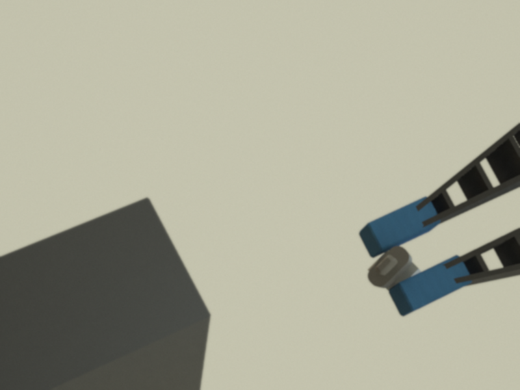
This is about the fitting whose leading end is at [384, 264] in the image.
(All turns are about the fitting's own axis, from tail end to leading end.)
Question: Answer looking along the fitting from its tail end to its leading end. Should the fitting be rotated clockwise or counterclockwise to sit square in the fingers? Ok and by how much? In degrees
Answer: 17.7° counterclockwise
